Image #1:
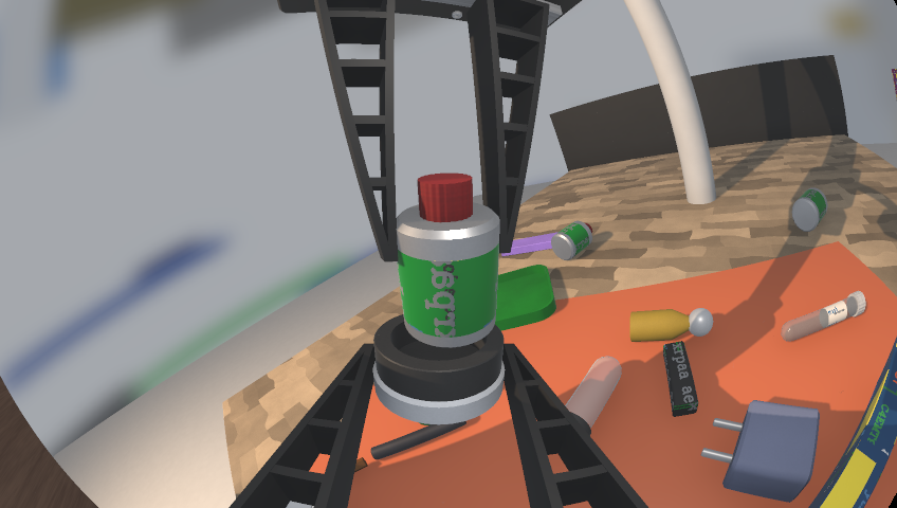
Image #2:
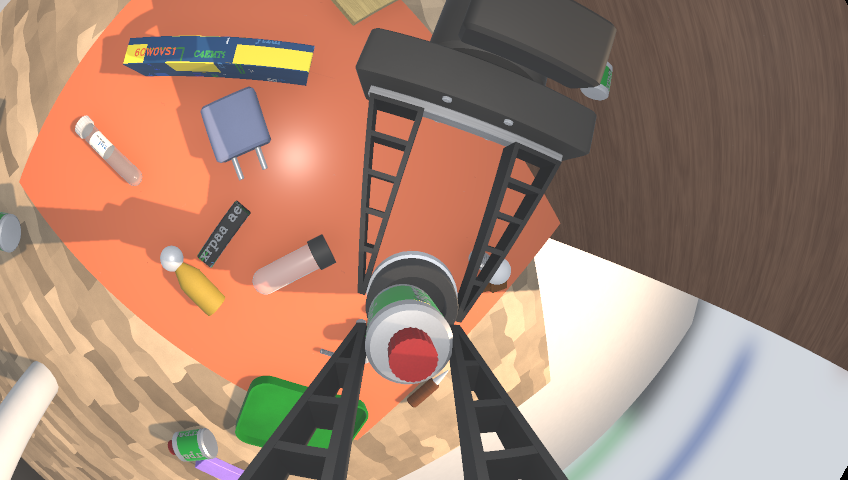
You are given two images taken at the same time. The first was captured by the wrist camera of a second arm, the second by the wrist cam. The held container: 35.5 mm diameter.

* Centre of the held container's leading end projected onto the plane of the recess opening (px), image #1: (449, 330)
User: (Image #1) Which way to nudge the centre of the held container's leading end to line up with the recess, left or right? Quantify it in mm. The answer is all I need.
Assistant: 4 mm left
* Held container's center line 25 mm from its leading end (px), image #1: (448, 264)
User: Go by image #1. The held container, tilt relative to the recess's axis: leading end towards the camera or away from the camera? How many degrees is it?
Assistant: 11 degrees away
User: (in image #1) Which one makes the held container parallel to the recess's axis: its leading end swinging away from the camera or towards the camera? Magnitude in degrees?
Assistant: 11 degrees towards
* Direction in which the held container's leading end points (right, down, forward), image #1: [0.04, 0.91, 0.41]
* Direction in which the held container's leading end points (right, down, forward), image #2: [-0.11, -0.03, 0.99]
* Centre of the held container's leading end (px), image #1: (450, 321)
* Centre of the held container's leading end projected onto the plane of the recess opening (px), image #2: (402, 312)
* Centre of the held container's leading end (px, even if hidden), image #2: (402, 315)
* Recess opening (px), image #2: (411, 309)
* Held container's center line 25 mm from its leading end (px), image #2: (406, 331)
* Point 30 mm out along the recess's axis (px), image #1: (438, 260)
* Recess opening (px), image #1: (438, 334)
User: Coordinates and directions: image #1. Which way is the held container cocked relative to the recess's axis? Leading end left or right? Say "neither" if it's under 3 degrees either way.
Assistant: neither
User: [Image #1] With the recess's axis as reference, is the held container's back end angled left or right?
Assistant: Left
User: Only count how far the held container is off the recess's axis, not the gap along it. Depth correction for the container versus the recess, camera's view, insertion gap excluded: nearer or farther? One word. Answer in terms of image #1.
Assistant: nearer
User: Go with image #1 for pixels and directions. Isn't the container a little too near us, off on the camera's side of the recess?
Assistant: No
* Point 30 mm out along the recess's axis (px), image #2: (412, 338)
